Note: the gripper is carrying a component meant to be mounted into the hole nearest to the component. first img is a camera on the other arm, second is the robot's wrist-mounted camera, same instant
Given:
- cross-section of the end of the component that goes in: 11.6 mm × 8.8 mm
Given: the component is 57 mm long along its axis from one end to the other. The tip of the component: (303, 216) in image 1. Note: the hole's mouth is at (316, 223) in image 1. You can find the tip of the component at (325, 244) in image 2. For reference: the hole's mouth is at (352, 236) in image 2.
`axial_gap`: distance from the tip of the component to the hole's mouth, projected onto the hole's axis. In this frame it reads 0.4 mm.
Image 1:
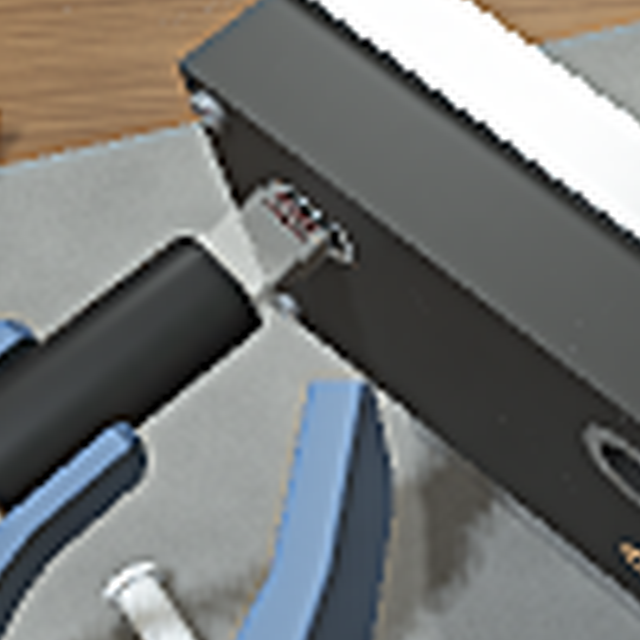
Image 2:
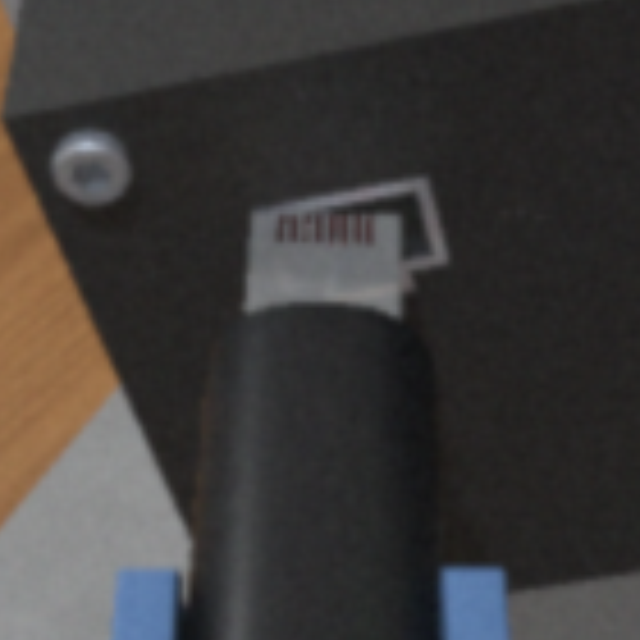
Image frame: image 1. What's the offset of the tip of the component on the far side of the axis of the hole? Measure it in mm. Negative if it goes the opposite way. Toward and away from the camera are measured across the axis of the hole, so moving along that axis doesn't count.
1.2
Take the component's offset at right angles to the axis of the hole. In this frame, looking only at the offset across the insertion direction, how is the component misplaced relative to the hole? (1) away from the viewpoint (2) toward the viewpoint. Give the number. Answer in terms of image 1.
1
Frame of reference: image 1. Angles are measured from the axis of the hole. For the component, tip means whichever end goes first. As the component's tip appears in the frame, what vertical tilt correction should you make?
Tip tilted up
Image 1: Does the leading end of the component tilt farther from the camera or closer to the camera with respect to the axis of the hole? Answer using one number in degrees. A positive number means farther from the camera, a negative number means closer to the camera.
1
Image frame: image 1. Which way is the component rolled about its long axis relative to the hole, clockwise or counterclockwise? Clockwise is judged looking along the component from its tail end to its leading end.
Clockwise
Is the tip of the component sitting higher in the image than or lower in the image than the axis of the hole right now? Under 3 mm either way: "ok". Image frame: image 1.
ok
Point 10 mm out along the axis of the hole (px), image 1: (263, 268)
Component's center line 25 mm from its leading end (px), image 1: (165, 325)
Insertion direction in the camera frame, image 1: [0.64, -0.65, 0.41]
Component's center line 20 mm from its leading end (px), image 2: (320, 416)
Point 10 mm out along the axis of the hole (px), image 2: (354, 321)
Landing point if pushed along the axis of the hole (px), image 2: (325, 241)
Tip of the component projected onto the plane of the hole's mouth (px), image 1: (305, 215)
